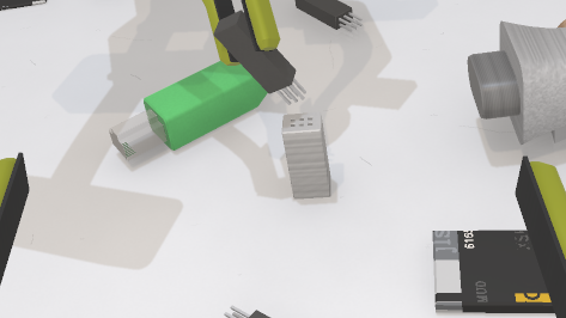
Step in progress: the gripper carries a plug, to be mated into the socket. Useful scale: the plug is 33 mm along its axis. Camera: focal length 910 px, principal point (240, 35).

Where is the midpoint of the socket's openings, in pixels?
(301, 121)
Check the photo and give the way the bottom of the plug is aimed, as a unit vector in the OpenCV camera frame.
[0.62, 0.68, 0.39]
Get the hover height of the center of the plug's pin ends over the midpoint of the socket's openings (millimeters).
3.8 mm
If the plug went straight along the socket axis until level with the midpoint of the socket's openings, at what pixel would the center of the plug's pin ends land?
(299, 108)
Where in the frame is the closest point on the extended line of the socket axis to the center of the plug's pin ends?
(299, 111)
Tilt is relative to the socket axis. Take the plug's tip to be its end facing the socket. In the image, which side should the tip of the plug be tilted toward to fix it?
Left
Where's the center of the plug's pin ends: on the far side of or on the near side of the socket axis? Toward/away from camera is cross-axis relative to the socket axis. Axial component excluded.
Far side
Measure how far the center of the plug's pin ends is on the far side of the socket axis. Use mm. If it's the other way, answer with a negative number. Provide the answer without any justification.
6.3
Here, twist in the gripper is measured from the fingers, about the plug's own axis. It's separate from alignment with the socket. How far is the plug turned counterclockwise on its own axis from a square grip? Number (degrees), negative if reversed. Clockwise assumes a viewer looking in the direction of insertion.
0
